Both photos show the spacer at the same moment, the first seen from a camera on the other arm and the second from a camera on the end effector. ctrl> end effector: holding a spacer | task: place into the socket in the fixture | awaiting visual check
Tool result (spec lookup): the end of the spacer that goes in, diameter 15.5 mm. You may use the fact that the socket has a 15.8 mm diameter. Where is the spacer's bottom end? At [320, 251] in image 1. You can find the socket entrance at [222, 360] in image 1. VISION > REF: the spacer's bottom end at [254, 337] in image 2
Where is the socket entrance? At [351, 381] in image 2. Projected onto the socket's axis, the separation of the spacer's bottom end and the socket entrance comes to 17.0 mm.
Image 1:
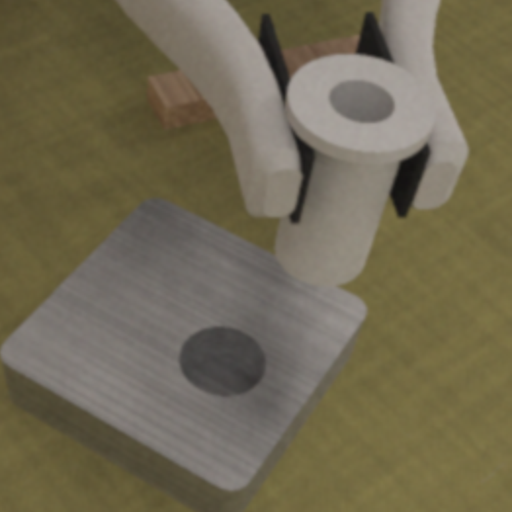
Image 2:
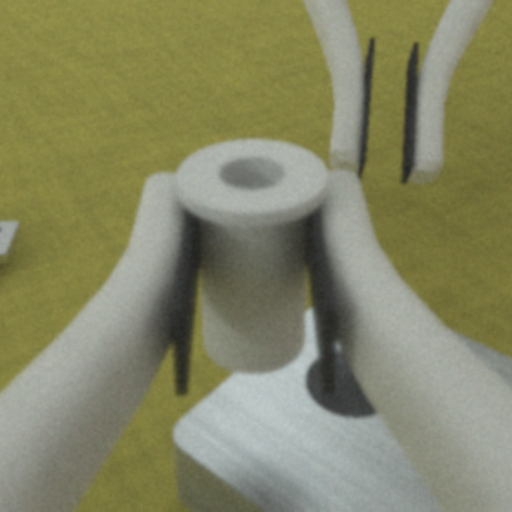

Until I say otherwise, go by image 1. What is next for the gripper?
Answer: Shift the spacer 13 mm to the left and 14 mm toward the viewer. Then slide it straight in.

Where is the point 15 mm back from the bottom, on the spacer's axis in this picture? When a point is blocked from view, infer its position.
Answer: [340, 179]

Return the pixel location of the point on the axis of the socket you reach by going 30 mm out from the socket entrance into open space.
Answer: [243, 234]

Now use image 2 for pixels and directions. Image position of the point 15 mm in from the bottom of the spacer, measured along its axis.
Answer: [253, 254]

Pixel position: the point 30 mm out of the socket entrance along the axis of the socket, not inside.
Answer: [358, 232]

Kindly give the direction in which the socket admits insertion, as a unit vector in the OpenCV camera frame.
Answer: [0.01, 0.93, 0.37]

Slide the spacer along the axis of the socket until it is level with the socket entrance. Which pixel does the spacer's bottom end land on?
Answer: [255, 421]

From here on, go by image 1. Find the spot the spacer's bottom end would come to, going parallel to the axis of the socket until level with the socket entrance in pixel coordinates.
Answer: [301, 319]

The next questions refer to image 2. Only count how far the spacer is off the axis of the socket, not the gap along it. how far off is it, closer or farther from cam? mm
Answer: closer, 10 mm

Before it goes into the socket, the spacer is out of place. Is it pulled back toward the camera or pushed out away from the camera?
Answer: Pulled back

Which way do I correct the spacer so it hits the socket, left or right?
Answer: right
